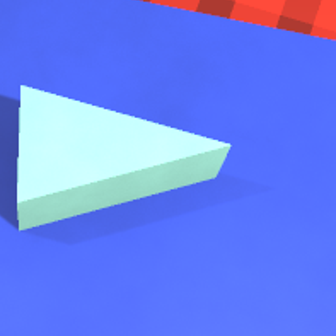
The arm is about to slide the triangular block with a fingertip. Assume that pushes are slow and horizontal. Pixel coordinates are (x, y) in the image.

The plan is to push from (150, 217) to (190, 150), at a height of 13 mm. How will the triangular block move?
It slides, and turns counterclockwise by about 25° (seen from above).

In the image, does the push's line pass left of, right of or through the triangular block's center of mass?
Right of it

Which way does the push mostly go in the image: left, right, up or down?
up
